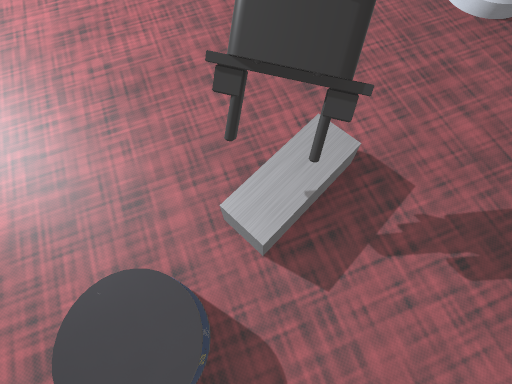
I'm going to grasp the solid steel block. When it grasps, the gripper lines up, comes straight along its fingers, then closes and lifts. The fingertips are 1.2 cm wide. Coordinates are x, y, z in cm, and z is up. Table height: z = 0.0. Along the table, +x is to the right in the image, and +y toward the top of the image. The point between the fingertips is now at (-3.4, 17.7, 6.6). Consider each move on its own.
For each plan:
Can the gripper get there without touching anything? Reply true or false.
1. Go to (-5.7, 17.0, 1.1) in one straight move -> false
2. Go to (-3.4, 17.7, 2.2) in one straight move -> false
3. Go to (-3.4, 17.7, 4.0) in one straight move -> true
